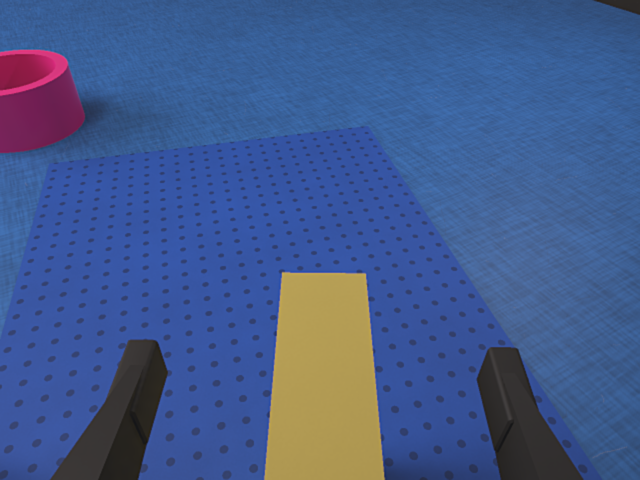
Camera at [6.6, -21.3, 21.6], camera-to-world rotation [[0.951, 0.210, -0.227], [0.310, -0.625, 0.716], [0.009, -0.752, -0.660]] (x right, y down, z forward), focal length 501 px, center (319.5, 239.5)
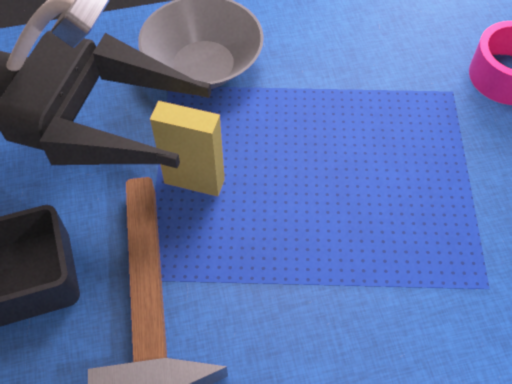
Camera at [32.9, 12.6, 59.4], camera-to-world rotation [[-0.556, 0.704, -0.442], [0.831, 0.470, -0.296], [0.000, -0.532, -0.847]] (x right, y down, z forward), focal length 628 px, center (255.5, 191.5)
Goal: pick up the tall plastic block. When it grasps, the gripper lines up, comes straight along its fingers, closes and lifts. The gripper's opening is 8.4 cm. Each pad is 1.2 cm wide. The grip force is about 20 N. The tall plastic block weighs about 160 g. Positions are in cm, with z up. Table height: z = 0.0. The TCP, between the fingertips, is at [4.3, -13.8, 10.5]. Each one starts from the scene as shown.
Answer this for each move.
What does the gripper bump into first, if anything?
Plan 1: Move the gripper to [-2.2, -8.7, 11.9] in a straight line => The tall plastic block
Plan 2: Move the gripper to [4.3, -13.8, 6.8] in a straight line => Nothing
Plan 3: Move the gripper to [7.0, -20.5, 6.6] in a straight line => Nothing
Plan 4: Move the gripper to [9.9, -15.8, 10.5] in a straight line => The tall plastic block
